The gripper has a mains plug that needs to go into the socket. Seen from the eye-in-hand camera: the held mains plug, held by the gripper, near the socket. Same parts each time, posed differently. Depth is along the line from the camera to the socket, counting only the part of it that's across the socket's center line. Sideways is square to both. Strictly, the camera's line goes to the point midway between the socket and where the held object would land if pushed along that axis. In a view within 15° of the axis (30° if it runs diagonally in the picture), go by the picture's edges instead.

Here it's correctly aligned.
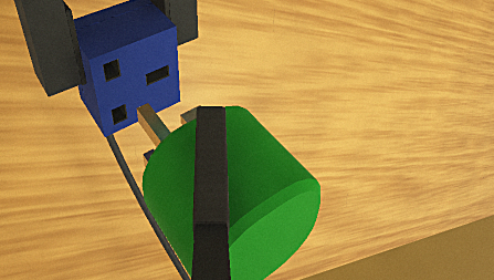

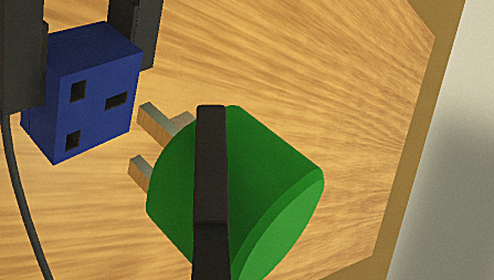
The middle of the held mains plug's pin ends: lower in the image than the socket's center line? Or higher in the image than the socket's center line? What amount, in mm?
9.4 mm higher

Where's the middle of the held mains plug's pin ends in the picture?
[160, 126]

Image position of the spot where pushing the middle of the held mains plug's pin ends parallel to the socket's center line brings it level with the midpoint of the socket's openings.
[114, 85]

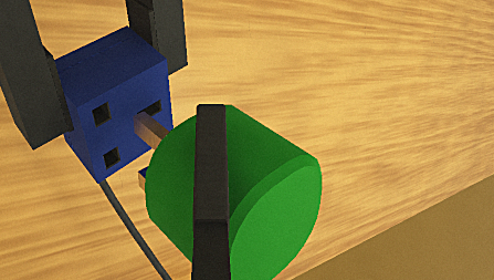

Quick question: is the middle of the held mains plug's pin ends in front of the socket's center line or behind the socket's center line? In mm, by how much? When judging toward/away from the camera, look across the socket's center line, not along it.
4.7 mm behind

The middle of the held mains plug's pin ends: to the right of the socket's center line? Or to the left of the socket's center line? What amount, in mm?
4.6 mm right

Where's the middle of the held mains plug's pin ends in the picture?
[164, 136]

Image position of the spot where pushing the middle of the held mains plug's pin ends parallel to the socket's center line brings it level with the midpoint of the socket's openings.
[146, 118]

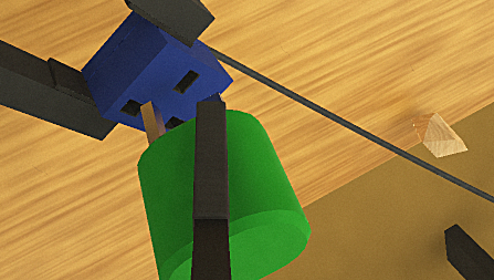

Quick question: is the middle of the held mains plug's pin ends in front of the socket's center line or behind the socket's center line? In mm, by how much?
1.0 mm in front

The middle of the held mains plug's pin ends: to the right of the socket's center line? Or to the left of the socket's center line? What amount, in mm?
2.9 mm right

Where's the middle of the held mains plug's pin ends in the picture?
[190, 109]

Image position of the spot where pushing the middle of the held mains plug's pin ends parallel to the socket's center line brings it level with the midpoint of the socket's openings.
[178, 91]

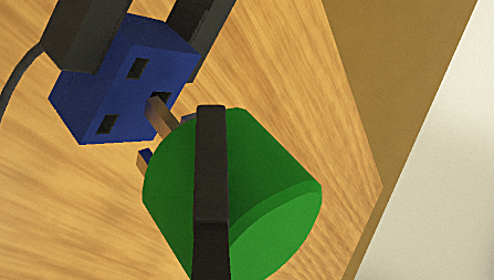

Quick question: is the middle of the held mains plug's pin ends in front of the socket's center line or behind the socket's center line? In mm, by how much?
5.7 mm behind

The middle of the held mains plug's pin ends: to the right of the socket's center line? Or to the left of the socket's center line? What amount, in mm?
1.2 mm right

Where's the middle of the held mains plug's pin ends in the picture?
[170, 122]

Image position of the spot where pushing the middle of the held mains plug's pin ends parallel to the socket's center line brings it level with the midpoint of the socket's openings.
[152, 102]

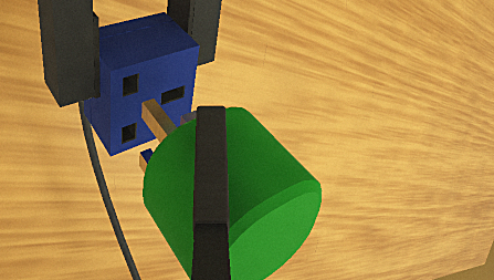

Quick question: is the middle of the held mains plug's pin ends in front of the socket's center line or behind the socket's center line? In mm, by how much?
0.0 mm

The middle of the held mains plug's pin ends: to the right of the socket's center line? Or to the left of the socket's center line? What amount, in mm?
0.1 mm left

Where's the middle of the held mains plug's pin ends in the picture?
[170, 122]

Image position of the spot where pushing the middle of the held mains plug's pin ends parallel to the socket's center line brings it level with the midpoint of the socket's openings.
[154, 101]

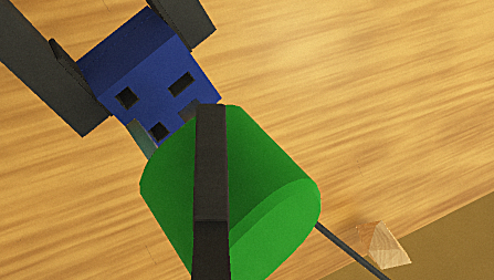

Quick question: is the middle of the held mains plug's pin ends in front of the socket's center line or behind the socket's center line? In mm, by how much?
0.2 mm behind

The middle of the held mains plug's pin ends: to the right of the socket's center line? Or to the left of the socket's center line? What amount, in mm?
3.4 mm left

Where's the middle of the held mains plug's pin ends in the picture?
[170, 122]

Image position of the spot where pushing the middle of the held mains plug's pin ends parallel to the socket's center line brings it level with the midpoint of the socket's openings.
[157, 104]
